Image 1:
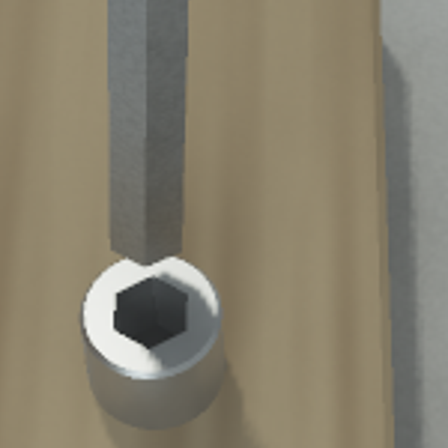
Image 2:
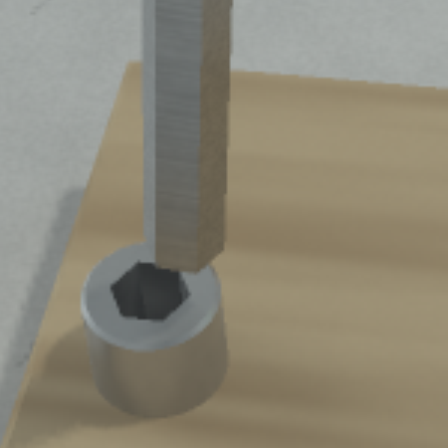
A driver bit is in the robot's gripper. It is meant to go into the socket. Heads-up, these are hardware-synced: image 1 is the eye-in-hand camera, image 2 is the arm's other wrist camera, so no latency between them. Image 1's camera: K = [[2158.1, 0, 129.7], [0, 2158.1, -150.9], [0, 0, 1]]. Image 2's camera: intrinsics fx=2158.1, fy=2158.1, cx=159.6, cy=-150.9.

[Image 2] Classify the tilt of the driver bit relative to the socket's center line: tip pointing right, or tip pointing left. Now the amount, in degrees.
5° left
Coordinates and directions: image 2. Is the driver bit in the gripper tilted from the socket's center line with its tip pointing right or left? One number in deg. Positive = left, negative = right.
5
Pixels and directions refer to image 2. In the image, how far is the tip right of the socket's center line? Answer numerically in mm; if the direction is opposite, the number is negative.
3.1
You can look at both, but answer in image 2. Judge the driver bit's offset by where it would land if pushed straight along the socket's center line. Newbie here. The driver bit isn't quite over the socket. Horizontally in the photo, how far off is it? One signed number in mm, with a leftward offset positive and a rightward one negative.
-3.1 mm
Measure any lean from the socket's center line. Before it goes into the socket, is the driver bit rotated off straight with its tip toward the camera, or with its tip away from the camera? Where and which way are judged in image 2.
It's rotated with its tip away from the camera.
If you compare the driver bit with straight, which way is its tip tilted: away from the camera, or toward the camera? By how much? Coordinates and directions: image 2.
Away from the camera, 5 degrees
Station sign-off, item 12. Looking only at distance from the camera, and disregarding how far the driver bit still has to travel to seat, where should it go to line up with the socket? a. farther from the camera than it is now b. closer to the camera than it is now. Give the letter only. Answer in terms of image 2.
a
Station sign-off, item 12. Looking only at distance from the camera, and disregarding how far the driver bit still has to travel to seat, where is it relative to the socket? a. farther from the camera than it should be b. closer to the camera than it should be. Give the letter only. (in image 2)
b
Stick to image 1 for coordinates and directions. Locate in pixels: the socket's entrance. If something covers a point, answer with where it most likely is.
(150, 311)
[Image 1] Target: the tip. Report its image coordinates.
(146, 237)
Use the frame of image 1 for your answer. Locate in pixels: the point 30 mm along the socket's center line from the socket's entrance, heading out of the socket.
(127, 89)
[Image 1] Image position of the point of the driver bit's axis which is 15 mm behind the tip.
(147, 111)
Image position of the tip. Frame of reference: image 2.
(183, 245)
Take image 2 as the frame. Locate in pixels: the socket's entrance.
(150, 291)
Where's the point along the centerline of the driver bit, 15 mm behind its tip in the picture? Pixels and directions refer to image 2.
(185, 118)
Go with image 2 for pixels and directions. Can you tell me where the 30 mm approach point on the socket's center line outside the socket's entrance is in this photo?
(111, 13)
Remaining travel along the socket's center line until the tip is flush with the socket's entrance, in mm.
5.8 mm
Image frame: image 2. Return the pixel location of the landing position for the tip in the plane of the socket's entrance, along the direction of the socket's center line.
(189, 294)
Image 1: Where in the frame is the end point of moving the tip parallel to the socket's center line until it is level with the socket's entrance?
(150, 276)
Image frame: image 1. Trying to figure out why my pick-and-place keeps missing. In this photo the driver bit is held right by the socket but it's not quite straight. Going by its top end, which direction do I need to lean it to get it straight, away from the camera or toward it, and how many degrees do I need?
Toward the camera, 5°
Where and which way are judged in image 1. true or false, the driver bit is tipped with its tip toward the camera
true
